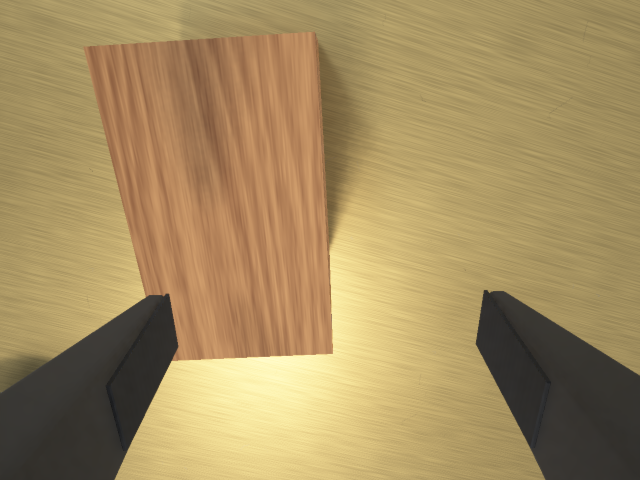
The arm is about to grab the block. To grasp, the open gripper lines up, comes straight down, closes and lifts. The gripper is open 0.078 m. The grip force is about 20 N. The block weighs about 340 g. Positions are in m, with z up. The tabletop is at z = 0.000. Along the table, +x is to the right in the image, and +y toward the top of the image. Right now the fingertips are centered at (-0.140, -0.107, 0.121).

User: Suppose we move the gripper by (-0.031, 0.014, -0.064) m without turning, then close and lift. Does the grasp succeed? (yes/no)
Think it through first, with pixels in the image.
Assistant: Open fingertips: (139, 194) and (345, 191)
Their height above the table: 0.057 m
Way in: clear.
The fingers overlap it by 0.030 m from their tips.
Width at the pads: 0.062 m
Once gripped, the pads press on it head-on.
Weight: about 340 g
Center of mass: (248, 184), 0.001 m horizontally from the middle of where it's gripped
The pads can hold that.
Answer: yes
